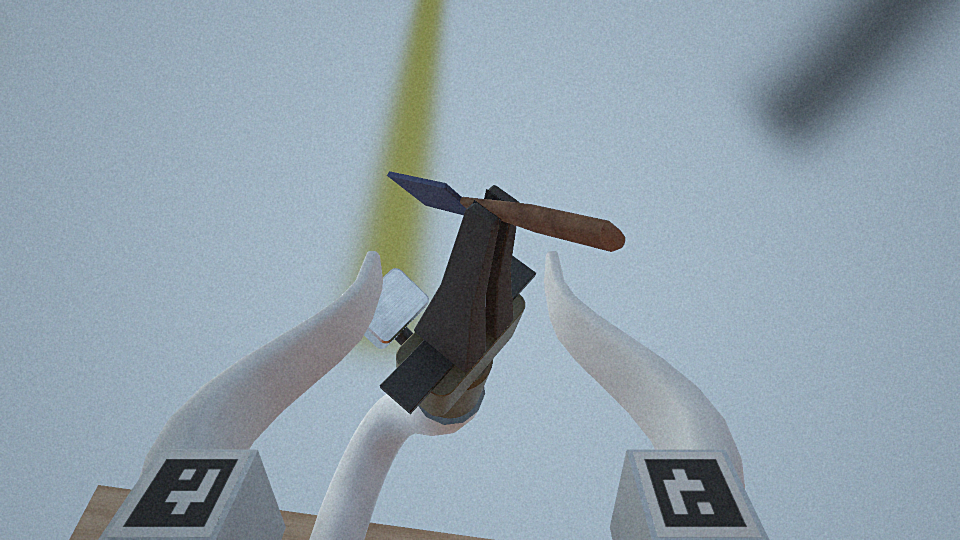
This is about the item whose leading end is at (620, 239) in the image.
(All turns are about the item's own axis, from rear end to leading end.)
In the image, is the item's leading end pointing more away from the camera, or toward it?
Toward
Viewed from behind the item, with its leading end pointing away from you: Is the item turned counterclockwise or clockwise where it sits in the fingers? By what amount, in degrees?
27.1 degrees clockwise
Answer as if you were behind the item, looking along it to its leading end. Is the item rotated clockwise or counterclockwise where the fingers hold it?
Clockwise
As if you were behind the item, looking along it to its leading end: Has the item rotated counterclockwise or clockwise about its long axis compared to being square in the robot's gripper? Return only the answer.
Clockwise
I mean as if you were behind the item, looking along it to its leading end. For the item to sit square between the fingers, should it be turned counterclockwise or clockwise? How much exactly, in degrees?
27.1 degrees counterclockwise
